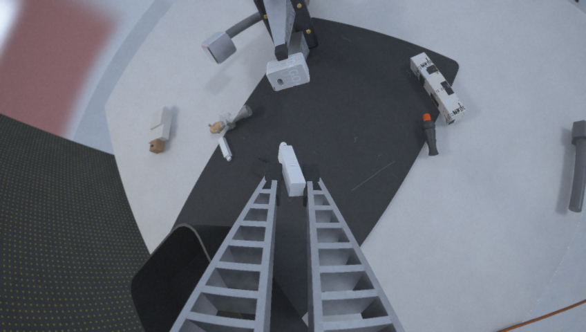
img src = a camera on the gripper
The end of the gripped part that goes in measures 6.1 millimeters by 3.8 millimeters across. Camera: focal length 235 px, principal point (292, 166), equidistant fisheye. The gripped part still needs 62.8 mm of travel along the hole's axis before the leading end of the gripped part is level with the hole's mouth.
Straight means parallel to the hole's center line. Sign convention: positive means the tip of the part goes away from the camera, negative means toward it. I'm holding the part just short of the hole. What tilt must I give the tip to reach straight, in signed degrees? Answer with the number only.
-19
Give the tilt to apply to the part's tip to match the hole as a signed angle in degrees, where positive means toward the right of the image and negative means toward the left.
+10°
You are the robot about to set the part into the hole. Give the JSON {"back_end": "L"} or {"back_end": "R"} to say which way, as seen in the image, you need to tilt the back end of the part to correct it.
{"back_end": "L"}
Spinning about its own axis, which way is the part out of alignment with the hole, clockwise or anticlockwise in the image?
It's out clockwise.
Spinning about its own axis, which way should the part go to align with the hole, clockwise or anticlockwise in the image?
It should go anticlockwise.
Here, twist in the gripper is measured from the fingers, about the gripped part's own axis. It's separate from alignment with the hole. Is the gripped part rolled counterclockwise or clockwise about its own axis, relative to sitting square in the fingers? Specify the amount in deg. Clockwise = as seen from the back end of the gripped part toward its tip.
Unclear from this view: probably between 29° clockwise and 8° counterclockwise. I'd look again from closer, or from another side.
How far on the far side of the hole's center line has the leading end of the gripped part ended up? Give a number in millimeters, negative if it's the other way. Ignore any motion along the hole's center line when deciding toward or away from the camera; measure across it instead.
-1.0
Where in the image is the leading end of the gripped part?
(282, 146)
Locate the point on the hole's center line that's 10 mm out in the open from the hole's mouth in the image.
(280, 90)
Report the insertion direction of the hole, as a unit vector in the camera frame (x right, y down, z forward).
[-0.02, -0.84, 0.54]
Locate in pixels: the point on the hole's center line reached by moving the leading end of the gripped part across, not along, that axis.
(278, 147)
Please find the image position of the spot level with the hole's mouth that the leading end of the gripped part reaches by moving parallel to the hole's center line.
(283, 81)
